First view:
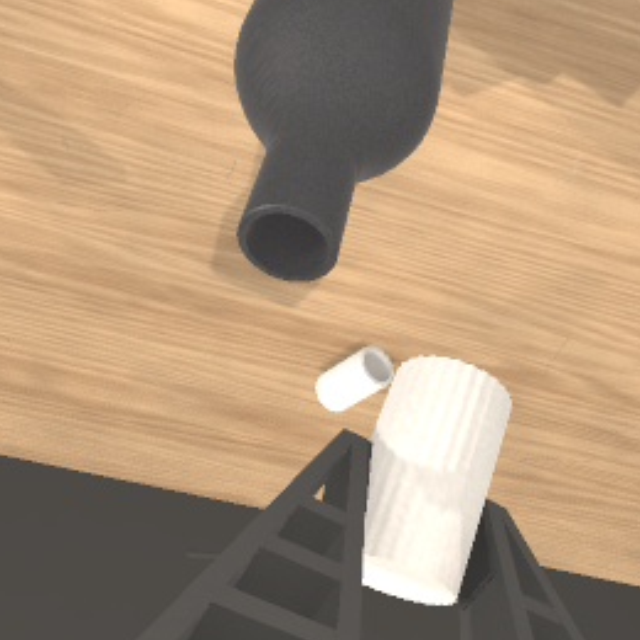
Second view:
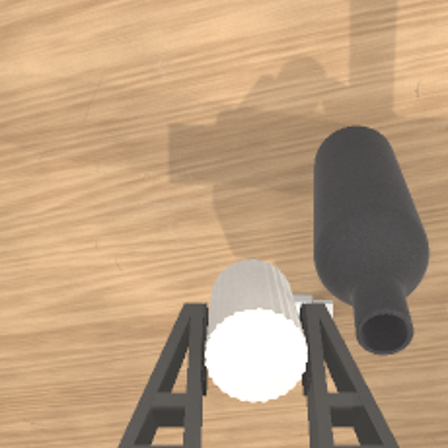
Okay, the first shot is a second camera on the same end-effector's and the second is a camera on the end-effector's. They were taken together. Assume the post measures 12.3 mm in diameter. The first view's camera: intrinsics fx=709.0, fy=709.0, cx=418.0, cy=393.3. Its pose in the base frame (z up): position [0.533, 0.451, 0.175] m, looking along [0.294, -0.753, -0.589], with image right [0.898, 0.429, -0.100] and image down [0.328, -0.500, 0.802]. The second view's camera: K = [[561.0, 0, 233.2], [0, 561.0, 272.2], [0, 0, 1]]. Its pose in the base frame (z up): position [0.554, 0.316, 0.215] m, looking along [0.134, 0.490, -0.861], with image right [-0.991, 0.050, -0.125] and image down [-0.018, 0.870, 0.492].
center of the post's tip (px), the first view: (287, 246)
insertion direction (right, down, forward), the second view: [0.12, -0.49, 0.86]
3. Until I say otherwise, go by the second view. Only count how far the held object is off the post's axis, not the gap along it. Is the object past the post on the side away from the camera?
No
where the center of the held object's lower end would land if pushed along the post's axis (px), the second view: (252, 289)
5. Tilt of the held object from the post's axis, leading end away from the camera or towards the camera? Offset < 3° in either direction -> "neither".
away
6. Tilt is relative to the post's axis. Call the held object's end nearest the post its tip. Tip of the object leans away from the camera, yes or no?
Yes
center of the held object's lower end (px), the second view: (251, 297)
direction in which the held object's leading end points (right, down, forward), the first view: [0.30, -0.83, 0.46]
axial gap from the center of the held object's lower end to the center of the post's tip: 3.4 mm
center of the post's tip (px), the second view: (384, 333)
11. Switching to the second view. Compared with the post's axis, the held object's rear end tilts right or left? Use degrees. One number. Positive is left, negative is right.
-8
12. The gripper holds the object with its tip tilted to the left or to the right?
The tip is tilted to the left.
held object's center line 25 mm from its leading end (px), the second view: (255, 349)
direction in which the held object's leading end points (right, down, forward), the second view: [0.00, -0.31, 0.95]
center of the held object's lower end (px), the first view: (453, 390)
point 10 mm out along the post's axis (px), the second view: (389, 362)
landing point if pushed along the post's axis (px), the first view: (455, 372)
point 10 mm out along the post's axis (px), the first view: (268, 307)
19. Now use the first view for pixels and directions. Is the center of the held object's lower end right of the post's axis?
yes
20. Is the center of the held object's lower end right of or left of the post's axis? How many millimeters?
right, 24.5 mm
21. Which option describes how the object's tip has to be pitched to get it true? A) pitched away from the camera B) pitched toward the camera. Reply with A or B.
A
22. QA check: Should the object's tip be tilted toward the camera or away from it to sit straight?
The tip should be tilted 9° away from the camera.
